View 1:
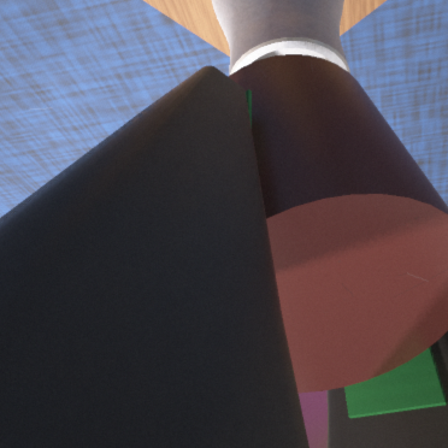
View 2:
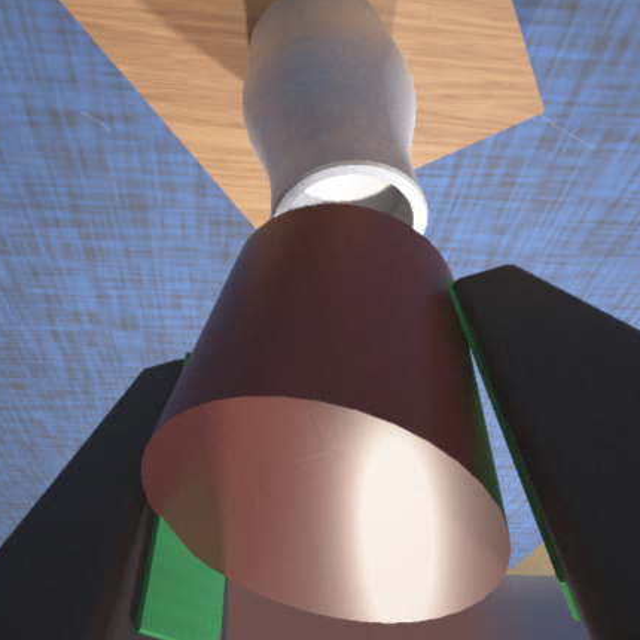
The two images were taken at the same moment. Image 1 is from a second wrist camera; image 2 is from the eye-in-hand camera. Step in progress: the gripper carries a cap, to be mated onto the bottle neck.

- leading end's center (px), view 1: [285, 132]
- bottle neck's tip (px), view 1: [289, 86]
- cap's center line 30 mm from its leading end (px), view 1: [334, 302]
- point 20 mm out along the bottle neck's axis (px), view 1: [300, 166]
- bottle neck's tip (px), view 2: [348, 226]
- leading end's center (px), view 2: [340, 298]
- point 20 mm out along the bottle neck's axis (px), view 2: [366, 324]
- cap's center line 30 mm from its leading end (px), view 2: [312, 518]
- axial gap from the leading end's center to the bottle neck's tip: 14.2 mm
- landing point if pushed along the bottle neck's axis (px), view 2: [331, 233]
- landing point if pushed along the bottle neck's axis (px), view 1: [279, 79]
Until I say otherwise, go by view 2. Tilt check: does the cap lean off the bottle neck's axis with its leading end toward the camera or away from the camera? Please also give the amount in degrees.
away, 12°
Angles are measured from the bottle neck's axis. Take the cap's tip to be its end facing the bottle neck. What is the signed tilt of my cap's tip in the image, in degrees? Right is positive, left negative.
10°
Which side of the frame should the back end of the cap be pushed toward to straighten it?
Right
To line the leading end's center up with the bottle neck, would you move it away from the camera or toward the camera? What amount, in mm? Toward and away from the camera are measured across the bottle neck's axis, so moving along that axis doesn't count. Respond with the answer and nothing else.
toward, 1.0 mm
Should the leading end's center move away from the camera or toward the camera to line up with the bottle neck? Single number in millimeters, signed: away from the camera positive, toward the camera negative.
-1.0
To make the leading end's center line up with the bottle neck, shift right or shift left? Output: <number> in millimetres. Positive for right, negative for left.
+3.2
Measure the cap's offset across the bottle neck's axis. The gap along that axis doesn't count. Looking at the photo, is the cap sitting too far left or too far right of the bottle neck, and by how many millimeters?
Too far left, 3.2 mm
